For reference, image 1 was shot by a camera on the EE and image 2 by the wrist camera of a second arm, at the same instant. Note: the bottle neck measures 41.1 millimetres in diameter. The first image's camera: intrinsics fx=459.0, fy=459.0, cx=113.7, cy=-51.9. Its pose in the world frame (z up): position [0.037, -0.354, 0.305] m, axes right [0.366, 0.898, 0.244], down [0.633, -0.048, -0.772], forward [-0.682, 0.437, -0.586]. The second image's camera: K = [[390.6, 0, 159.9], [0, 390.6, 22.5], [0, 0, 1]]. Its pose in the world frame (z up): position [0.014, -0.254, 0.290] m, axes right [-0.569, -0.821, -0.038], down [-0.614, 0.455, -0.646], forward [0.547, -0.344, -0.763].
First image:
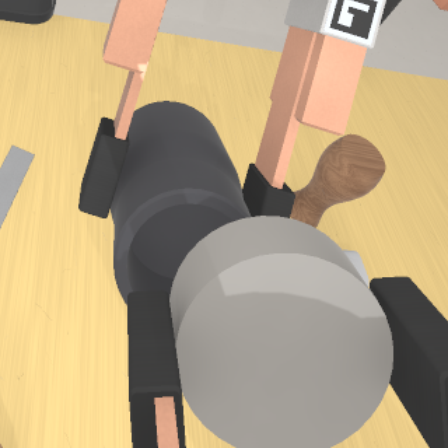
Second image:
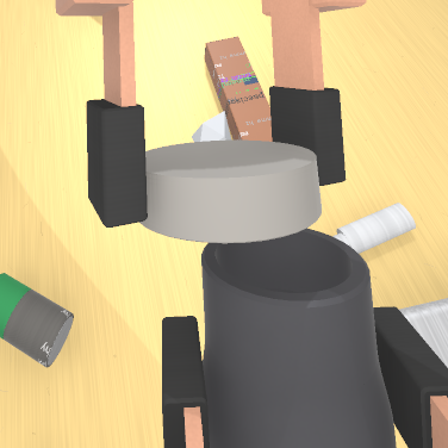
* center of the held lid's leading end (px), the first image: [265, 307]
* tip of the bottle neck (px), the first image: [189, 265]
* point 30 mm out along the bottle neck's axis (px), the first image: [212, 371]
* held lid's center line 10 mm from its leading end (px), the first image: [280, 347]
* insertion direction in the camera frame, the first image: [0.01, -0.02, 1.00]
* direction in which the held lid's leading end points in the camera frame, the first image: [0.01, -0.06, 1.00]
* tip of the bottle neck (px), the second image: [280, 255]
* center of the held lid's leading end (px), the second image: [224, 205]
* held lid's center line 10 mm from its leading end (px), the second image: [221, 163]
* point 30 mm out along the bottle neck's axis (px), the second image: [271, 136]
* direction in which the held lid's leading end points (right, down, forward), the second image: [0.06, 0.99, -0.14]
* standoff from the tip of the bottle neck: 15 mm
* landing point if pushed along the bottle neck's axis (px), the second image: [228, 268]
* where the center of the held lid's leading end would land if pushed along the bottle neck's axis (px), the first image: [247, 262]

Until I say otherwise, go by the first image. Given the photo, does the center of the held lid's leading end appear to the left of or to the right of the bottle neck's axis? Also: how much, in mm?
right, 15 mm

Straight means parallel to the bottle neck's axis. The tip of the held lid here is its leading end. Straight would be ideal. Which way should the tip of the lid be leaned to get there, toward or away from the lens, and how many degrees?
Away from the lens, 2°

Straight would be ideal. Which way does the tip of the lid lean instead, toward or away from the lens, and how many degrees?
Toward the lens, 2°

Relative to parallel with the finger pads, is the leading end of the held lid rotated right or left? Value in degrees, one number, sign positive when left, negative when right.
0

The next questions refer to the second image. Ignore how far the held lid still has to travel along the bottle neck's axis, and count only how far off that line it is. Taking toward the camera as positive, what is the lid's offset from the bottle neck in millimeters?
8 mm
